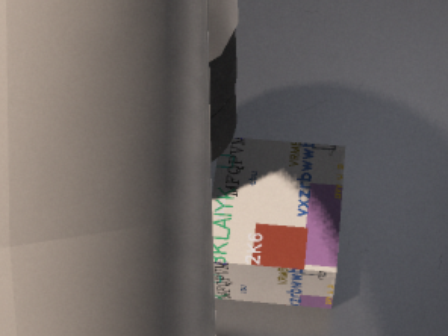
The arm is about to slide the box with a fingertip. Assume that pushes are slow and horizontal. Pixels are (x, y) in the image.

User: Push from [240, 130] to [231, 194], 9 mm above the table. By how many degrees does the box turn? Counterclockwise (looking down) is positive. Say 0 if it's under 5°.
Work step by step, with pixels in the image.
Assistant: In the image, it goes mostly down.
The center of mass is at [275, 221]. Projected to the push's height, it's at [275, 233].
The push's line passes left of the center of mass.
Pushing down, left of the center of mass, turns it counterclockwise.
Answer: 17
